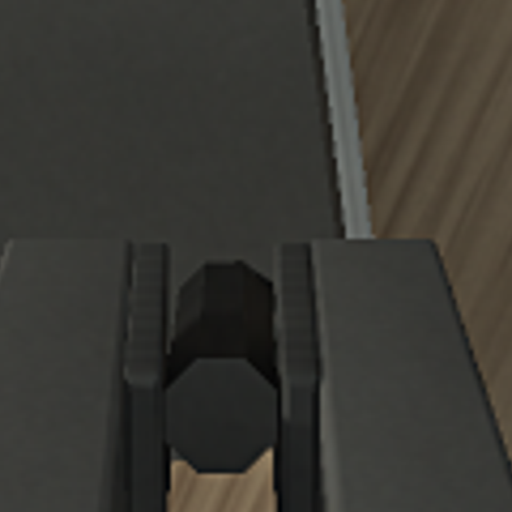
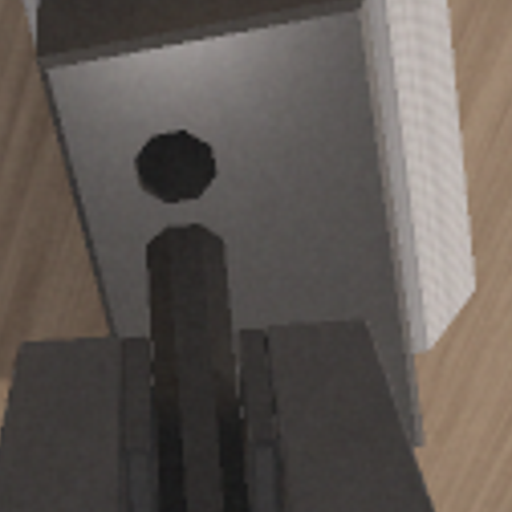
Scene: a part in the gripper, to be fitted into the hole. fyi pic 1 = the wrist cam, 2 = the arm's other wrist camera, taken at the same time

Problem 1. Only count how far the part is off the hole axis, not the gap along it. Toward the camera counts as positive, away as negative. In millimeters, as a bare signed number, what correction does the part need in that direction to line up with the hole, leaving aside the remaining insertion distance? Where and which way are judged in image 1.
-3.3

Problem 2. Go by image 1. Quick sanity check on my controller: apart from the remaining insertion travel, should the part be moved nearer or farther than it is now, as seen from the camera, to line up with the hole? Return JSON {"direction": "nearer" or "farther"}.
{"direction": "farther"}

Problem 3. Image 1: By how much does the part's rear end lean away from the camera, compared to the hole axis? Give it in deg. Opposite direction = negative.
-9

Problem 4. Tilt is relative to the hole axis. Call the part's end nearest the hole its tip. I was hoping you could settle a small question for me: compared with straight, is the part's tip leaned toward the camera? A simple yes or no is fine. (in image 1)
No
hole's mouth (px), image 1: (229, 306)
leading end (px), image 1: (224, 308)
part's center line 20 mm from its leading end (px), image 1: (222, 364)
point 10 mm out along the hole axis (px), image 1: (230, 348)
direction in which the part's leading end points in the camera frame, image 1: [0.01, 0.01, 1.00]
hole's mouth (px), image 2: (175, 167)
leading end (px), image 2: (185, 254)
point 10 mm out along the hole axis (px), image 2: (178, 225)
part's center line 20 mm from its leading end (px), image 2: (197, 411)
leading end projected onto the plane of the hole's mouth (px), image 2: (182, 196)
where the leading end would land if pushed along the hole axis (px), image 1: (224, 268)

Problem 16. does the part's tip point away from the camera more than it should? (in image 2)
no

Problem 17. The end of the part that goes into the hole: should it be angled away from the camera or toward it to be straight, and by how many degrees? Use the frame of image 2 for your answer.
Away from the camera, 9°

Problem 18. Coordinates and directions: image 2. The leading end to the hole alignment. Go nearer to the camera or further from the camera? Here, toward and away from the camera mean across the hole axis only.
nearer

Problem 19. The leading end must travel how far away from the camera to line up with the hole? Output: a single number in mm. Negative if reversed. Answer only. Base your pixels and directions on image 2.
-3.3

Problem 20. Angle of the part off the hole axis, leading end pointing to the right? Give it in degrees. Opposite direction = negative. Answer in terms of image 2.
0

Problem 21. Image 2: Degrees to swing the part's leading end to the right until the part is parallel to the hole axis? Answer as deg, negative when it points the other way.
0
